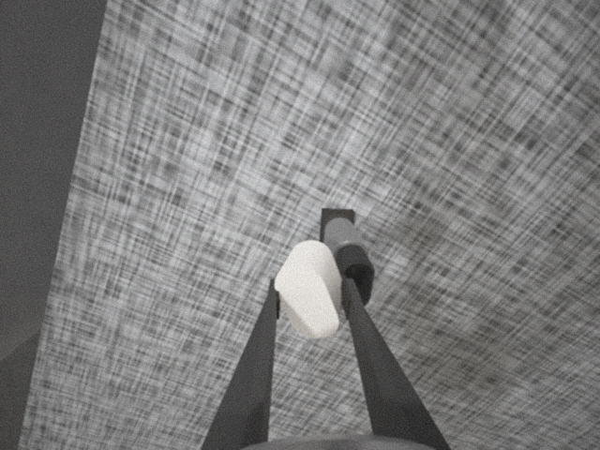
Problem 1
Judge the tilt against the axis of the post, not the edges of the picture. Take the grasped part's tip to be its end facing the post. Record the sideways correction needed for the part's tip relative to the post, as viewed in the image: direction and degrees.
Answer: Left, 14.1°
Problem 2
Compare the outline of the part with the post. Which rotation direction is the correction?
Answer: Clockwise
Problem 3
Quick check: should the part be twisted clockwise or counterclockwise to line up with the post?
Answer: clockwise
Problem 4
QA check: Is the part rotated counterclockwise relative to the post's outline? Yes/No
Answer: Yes
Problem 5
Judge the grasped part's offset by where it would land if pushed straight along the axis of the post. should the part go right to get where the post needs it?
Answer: yes
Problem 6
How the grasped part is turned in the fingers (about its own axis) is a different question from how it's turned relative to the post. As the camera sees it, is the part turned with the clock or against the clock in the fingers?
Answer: against
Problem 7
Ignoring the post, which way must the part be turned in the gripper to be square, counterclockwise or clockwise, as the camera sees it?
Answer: It must be turned clockwise in the gripper.
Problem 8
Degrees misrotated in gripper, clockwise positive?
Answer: -22.5°
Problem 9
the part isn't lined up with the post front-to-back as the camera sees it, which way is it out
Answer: forward, toward the camera
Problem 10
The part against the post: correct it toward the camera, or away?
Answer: away
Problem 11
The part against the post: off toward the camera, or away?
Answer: toward the camera
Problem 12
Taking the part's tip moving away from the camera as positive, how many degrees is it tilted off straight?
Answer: 5.2°
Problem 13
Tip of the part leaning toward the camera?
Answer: No
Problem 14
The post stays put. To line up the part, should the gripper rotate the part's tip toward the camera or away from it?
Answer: Rotate the tip 5.2° toward the camera.
